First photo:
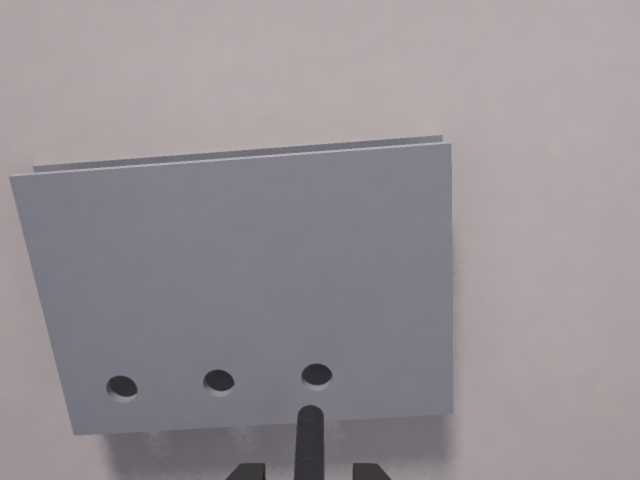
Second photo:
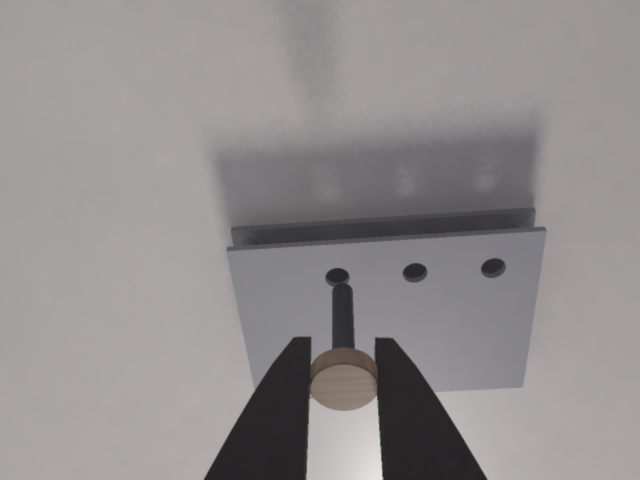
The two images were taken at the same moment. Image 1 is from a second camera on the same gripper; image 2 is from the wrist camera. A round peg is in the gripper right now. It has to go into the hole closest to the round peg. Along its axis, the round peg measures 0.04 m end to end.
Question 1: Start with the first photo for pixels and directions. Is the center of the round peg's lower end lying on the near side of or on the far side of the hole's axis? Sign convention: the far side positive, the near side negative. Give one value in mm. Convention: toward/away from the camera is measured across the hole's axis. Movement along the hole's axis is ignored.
3.7
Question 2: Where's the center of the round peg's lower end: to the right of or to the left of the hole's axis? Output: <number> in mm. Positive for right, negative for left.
-1.1
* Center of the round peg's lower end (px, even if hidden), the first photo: (310, 414)
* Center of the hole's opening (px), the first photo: (316, 377)
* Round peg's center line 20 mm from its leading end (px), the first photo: (309, 472)
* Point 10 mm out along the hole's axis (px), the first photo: (316, 399)
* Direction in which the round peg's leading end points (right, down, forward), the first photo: [0.00, -0.33, 0.94]
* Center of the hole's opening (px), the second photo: (337, 277)
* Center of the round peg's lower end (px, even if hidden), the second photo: (342, 289)
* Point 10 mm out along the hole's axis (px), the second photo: (338, 297)
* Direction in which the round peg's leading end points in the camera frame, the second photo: [0.01, -0.56, 0.83]
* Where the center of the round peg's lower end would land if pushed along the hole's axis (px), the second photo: (341, 268)
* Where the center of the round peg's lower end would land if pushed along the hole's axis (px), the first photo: (311, 389)
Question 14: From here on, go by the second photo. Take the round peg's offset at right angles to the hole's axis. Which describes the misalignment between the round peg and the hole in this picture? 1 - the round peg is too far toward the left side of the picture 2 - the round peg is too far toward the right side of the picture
2
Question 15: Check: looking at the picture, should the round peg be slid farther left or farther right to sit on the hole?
Farther left
